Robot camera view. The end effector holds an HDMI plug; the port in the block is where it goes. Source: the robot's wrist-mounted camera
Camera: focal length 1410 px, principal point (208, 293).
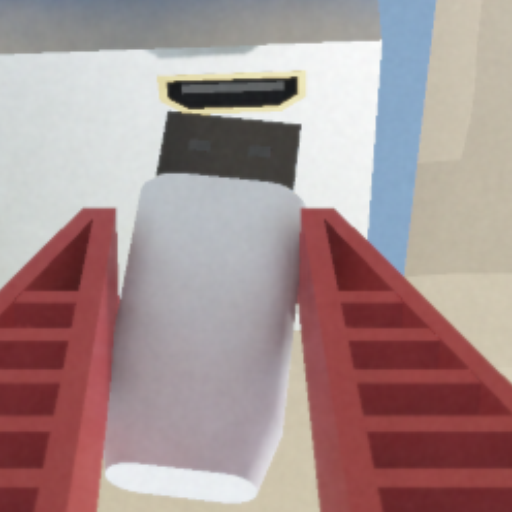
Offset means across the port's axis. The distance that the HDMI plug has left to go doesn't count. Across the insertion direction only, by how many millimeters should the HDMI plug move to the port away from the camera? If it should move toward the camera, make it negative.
+3 mm
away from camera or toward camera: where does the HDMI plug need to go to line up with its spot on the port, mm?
away from camera, 3 mm
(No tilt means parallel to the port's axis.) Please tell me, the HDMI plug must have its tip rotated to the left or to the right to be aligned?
To the left.
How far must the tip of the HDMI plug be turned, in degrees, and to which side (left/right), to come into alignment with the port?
7 degrees, left
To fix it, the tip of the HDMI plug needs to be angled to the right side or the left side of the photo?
It needs to be angled to the left side.
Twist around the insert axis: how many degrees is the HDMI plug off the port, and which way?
3°, clockwise
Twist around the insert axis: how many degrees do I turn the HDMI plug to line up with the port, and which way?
3°, counterclockwise
